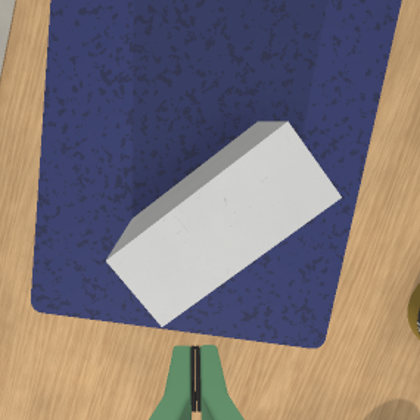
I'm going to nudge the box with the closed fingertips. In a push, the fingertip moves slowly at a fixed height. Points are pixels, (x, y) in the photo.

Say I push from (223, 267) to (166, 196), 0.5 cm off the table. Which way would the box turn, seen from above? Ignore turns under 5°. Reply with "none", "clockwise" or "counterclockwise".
clockwise

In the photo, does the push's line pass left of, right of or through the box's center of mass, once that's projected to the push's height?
Left of it

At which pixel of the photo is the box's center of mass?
(216, 210)

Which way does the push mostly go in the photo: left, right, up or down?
up
